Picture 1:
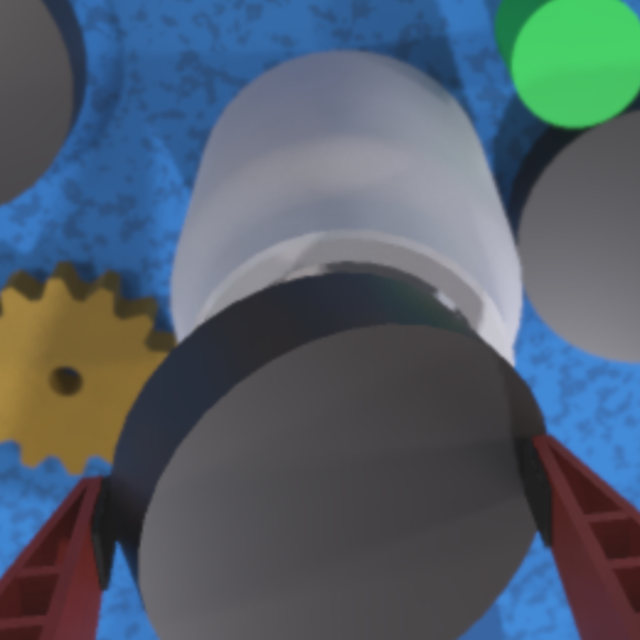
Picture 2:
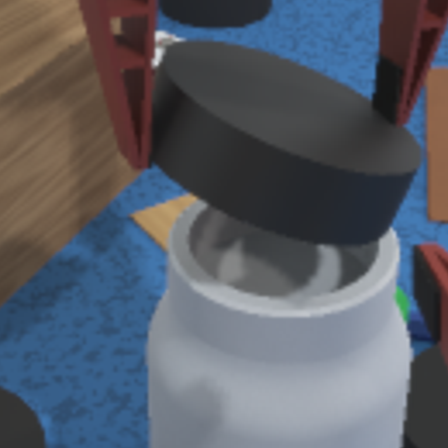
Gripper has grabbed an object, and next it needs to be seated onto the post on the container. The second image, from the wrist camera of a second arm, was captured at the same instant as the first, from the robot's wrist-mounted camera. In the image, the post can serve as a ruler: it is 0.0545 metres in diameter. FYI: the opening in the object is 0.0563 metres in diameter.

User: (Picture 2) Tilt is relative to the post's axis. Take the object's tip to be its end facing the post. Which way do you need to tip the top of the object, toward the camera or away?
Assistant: toward
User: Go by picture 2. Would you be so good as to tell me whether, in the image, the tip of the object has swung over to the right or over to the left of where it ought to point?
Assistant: It has swung 20° over to the left.
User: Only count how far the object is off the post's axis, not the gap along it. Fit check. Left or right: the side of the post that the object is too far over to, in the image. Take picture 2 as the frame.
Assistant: Left
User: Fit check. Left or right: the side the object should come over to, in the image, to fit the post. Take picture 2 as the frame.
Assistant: Right
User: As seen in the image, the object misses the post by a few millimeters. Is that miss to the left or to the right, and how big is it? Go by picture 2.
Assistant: To the left, 5 mm
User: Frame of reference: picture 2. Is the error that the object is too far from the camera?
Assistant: No
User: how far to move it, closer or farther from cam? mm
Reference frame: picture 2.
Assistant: farther, 3 mm
